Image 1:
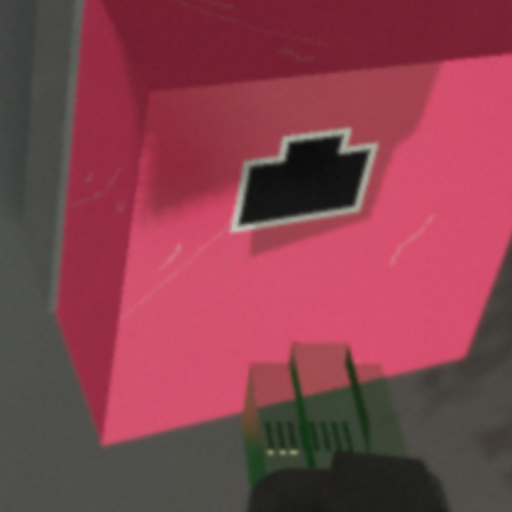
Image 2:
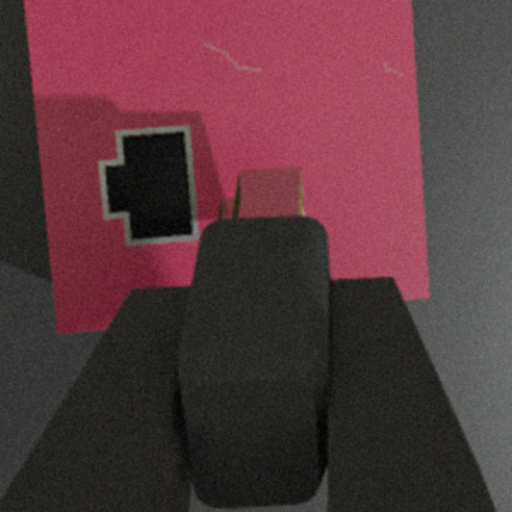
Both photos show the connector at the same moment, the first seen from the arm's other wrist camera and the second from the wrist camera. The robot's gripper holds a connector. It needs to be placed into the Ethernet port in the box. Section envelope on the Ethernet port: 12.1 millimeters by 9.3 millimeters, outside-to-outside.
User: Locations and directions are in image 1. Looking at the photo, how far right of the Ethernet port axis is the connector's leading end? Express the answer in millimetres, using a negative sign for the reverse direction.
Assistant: -8.6
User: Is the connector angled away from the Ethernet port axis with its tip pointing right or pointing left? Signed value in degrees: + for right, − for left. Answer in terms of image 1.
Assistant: +11
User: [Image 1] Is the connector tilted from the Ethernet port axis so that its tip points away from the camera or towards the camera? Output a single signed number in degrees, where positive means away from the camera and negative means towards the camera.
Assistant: +17
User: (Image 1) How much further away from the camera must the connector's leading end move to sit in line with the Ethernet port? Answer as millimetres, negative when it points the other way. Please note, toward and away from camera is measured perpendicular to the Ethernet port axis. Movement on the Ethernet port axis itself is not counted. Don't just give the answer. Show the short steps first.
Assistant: Tip at [310, 389], Ethernet port at [304, 187]
Gap along the axis ≈ 13.0 mm
Pushed straight in, it lands at [254, 286]
Its miss has a component of 59.8 px away from the camera
Scale that way ≈ 6.8 px/mm
Offset = 59.8 / 6.8 = 8.8 mm
=> -8.8
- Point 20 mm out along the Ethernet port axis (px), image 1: [407, 348]
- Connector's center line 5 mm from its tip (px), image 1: [319, 430]
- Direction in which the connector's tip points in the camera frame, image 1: [-0.16, -0.46, 0.87]
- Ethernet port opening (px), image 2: [157, 185]
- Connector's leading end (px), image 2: [273, 216]
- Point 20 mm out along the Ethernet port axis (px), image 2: [160, 207]
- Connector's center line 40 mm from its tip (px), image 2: [255, 422]
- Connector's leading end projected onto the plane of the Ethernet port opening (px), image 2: [263, 201]
